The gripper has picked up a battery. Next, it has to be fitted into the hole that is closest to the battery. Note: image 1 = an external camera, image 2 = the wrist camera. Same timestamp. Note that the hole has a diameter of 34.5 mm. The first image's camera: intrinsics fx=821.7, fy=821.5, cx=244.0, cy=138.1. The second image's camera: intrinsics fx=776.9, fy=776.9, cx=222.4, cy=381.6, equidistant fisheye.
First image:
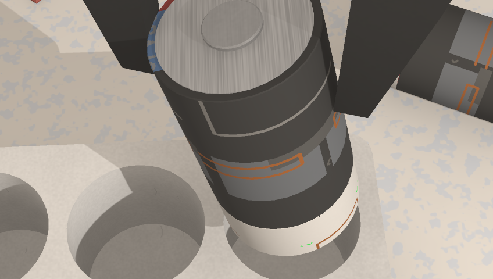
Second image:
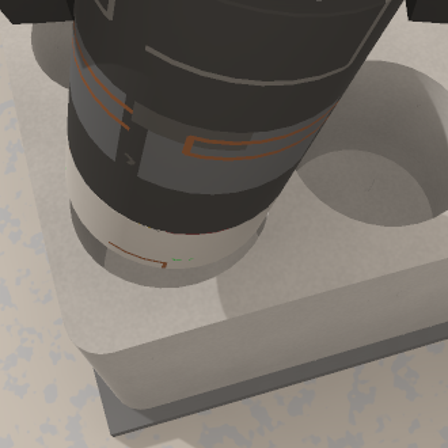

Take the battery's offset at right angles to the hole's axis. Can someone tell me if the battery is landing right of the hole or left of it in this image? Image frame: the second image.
It's landing right of it.
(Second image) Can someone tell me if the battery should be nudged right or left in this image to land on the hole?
It should be nudged left.
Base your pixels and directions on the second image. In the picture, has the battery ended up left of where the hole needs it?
No
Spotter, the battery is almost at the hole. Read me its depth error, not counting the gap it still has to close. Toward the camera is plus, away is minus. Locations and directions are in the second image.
+1.4 mm
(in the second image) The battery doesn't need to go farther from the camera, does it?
Yes, it does.
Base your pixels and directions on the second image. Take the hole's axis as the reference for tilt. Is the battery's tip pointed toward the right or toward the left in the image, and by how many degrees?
Toward the left, 13°
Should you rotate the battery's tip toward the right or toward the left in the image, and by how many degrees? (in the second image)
Toward the right, 13°
